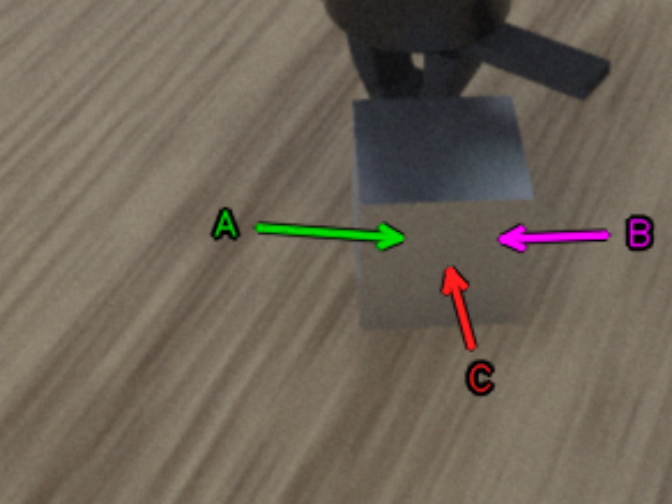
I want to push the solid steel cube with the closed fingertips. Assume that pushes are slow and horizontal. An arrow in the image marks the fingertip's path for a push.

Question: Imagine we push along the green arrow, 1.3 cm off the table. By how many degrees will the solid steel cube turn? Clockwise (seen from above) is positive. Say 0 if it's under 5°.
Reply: 0
